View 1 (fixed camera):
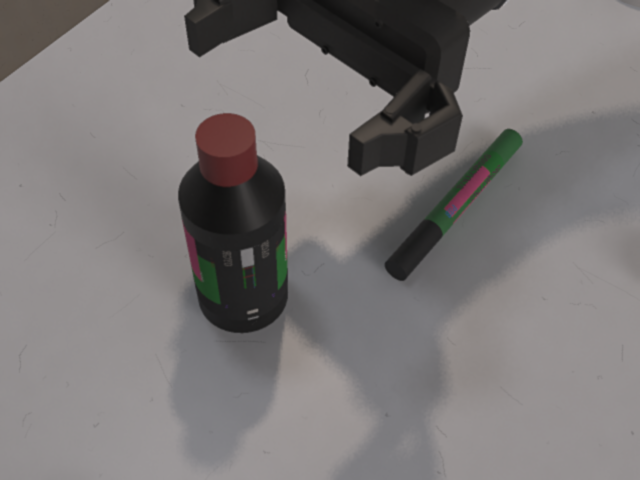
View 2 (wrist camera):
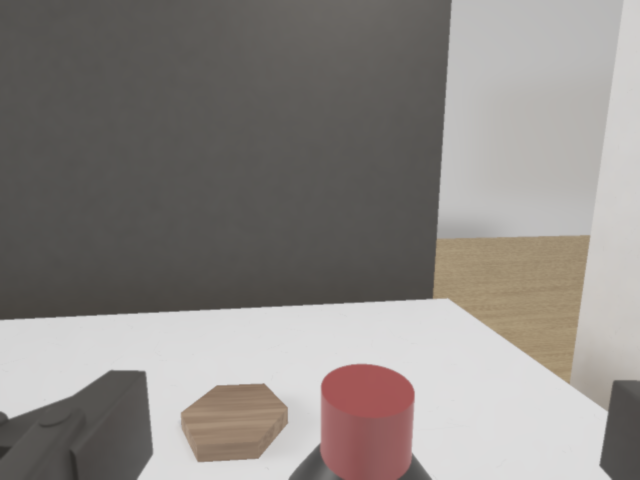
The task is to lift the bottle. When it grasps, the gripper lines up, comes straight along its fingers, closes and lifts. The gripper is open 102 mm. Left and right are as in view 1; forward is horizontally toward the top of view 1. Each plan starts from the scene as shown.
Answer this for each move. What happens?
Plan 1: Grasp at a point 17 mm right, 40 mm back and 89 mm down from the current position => A finger hits the bottle on the way in.
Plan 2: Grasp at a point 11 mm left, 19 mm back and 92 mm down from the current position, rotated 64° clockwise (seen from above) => It's held firmly, and lifts cleanly.
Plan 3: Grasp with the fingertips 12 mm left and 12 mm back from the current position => It slips out as the fingers close.
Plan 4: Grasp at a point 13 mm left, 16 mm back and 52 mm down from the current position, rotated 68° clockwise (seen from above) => It's held firmly, and lifts cleanly.
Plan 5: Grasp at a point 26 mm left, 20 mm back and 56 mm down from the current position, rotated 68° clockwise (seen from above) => It's held firmly, and lifts cleanly.
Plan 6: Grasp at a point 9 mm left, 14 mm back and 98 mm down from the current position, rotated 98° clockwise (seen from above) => It's held firmly, and lifts cleanly.
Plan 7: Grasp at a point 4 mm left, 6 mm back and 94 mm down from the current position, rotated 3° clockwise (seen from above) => It slips out as the fingers close.
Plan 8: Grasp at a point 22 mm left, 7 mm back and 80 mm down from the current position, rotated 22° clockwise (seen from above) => It's held firmly, and lifts cleanly.
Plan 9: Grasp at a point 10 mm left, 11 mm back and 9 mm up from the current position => The fingers miss it, and close on air.
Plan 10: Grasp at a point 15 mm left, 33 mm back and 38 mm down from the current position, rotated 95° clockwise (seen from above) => It slips out of the fingers as they lift.
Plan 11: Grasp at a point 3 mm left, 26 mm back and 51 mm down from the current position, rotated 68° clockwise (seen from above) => It slips out as the fingers close.
